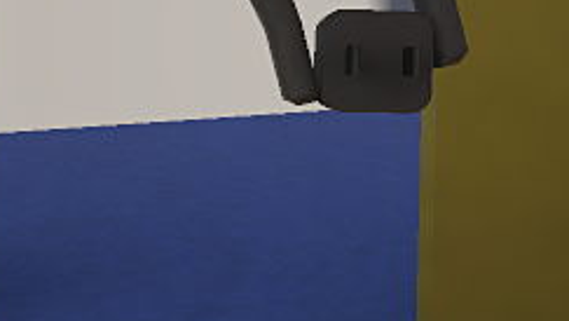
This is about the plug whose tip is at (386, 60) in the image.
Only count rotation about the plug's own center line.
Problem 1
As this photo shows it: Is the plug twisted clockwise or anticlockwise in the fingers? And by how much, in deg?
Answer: clockwise, 16°

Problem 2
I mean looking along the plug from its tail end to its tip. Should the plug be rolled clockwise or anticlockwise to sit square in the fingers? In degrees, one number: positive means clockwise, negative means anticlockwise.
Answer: 16
